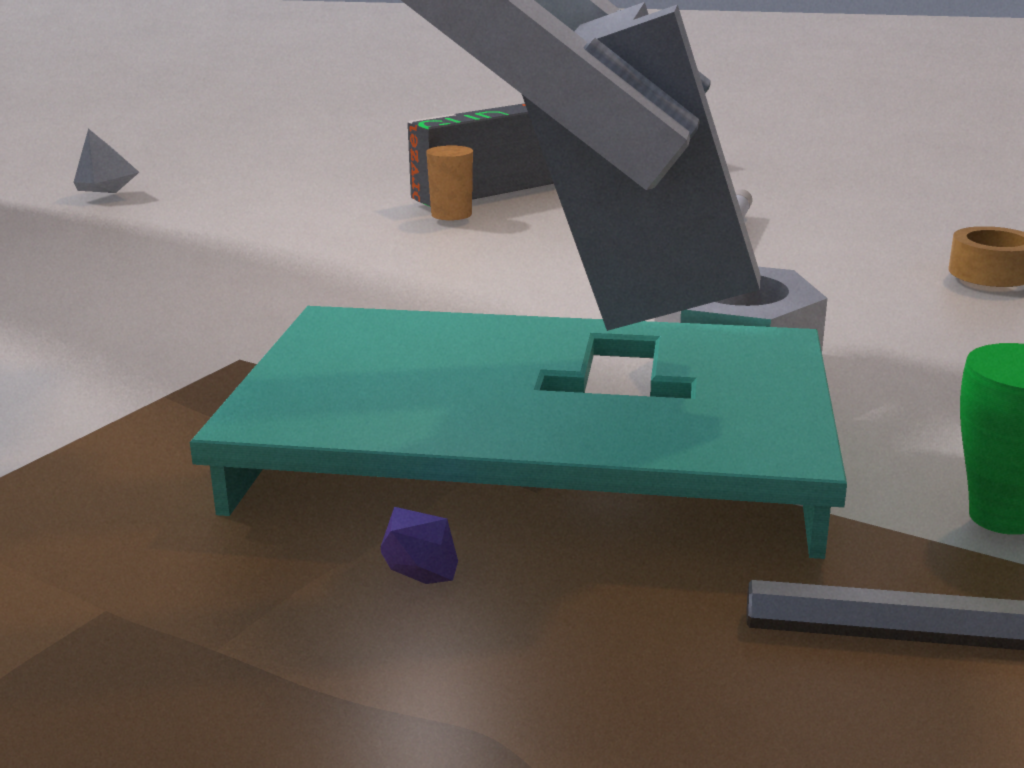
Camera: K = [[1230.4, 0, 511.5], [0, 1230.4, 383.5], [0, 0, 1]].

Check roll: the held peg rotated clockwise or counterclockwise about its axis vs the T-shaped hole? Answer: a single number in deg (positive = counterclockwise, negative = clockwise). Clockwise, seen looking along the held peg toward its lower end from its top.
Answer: -3
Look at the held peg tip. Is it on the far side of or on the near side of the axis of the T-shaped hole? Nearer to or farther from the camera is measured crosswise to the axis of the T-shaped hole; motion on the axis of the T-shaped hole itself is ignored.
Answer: Near side
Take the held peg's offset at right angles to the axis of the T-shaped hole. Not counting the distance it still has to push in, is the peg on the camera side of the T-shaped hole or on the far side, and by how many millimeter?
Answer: On the camera side, 4 mm.
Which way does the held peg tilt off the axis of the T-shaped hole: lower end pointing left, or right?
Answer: Right
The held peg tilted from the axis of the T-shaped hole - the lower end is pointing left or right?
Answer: Right
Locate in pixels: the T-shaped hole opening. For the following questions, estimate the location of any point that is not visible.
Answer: (619, 362)
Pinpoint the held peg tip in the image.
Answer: (687, 282)
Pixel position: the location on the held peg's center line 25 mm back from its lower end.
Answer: (651, 174)
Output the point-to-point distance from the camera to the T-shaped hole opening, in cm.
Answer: 27.9 cm
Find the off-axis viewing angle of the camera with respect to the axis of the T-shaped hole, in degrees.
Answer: 67
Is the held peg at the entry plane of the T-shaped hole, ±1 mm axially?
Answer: No
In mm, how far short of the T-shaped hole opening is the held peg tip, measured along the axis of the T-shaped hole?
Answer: 21 mm
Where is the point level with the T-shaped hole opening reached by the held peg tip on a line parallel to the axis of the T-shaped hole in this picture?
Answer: (682, 372)
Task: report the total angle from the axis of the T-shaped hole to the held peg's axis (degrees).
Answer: 20
